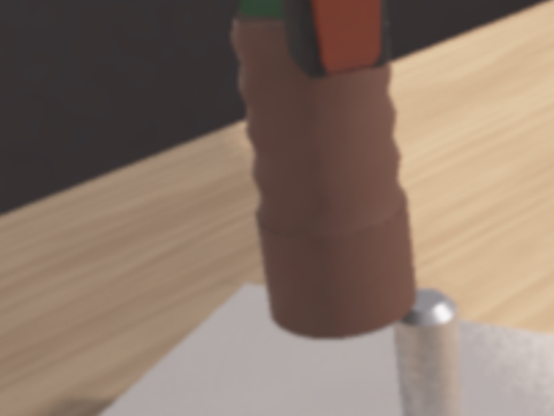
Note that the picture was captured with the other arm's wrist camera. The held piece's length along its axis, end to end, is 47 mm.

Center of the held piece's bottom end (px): (344, 304)
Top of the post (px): (423, 299)
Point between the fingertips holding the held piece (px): (308, 26)
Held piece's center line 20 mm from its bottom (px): (321, 118)
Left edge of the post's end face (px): (401, 301)
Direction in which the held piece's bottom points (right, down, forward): [0.07, 0.93, 0.35]
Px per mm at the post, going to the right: 9.6
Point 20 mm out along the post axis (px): (406, 122)
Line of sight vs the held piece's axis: 62.6°
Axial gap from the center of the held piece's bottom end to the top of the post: 2 mm
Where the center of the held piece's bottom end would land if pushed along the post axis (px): (346, 318)
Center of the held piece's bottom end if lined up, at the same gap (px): (421, 284)

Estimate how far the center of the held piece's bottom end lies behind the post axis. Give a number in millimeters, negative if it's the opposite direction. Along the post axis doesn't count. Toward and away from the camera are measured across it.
-2

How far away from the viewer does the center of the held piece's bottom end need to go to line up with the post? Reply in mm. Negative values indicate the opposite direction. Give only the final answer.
2
